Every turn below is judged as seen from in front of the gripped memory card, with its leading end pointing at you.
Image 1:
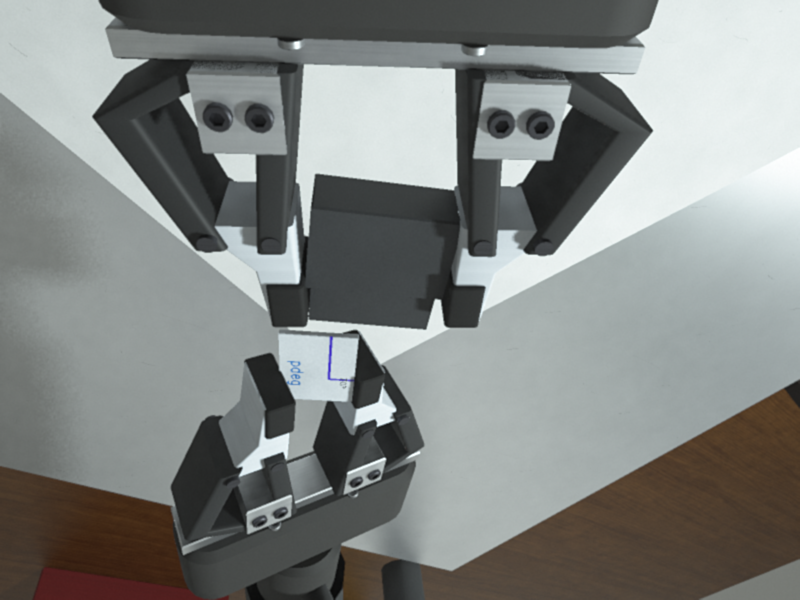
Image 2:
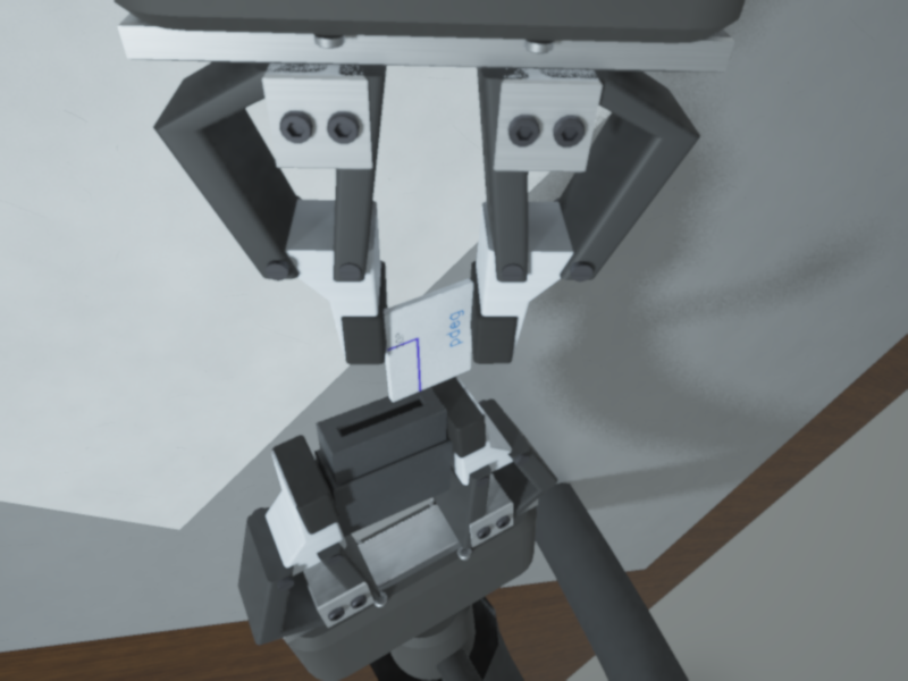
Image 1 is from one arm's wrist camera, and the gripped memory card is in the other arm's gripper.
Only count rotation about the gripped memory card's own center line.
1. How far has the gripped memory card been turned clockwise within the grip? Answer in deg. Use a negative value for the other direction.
27
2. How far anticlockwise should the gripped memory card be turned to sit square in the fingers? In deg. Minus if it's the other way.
27
